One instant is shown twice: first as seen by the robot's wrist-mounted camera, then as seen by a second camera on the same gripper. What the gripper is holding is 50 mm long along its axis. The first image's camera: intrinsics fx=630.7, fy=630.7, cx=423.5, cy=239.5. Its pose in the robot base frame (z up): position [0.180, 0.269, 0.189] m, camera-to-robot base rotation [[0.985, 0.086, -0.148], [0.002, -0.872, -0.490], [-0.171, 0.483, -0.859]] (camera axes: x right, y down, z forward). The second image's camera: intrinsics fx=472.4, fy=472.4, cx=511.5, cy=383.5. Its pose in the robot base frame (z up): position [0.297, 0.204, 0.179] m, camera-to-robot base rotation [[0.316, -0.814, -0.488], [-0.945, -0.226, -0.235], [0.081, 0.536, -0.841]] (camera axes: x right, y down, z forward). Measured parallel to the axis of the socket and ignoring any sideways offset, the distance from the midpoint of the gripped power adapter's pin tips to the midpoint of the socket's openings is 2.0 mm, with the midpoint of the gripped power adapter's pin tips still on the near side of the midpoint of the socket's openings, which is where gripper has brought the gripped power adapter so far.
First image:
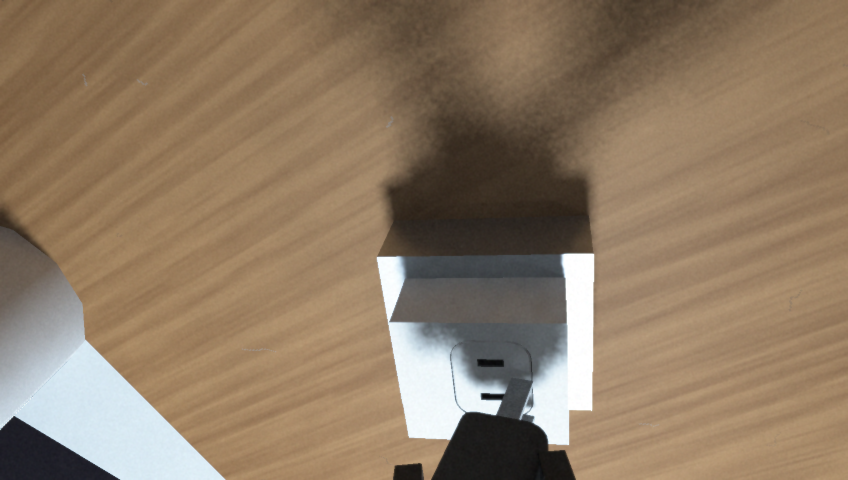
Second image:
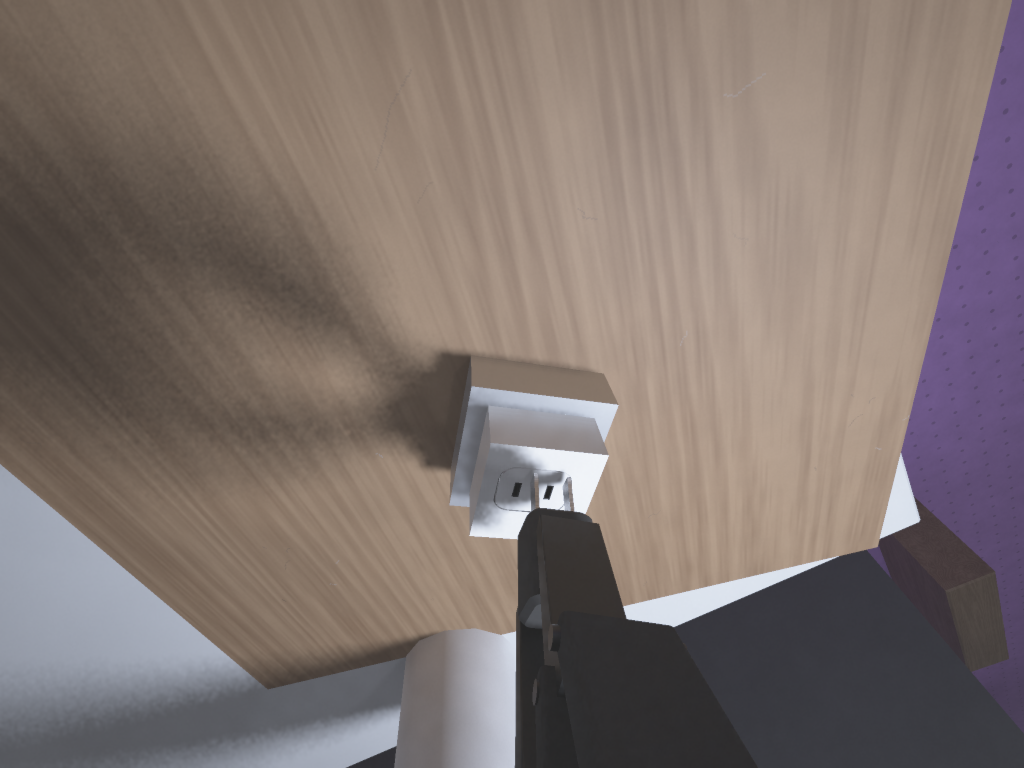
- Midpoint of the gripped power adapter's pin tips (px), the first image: (523, 398)
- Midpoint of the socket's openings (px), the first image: (492, 380)
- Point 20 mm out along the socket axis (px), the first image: (486, 431)
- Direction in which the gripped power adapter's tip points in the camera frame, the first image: [0.37, -0.44, 0.82]
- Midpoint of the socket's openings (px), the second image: (532, 491)
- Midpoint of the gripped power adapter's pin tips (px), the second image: (550, 479)
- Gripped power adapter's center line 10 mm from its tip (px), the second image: (552, 502)
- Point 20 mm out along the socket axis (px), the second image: (539, 532)
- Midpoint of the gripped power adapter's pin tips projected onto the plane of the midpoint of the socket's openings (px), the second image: (549, 475)
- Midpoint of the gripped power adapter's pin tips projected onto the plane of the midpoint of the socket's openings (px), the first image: (523, 393)
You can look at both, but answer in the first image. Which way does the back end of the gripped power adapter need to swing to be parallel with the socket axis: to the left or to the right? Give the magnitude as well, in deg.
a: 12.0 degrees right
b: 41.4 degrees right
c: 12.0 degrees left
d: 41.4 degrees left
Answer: a
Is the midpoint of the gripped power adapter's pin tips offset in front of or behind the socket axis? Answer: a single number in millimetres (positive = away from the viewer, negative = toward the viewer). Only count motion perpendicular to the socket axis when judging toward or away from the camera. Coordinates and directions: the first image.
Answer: 4
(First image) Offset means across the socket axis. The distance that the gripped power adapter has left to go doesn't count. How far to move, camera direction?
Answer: 4 mm toward the camera.
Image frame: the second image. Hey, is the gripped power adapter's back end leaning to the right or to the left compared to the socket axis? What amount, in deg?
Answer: Left, 6.2 degrees
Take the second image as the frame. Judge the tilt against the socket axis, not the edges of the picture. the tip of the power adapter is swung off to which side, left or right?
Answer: right
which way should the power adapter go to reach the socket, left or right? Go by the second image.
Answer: left
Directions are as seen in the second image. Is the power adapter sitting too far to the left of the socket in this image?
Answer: No
